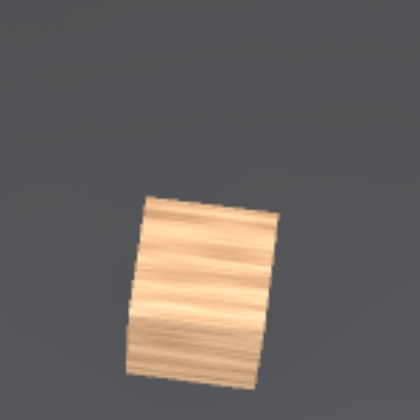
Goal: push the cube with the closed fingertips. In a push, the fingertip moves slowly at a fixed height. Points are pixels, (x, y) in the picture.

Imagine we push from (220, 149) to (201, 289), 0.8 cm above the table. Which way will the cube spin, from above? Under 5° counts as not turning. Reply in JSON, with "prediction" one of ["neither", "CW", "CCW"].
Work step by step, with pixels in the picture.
In the picture, it goes mostly down.
The center of mass is at (201, 294). Projected to the push's height, it's at (199, 311).
The push's line passes through the center of mass.
Pushing down, through the center of mass, slides it with almost no turn.
Answer: {"prediction": "neither"}
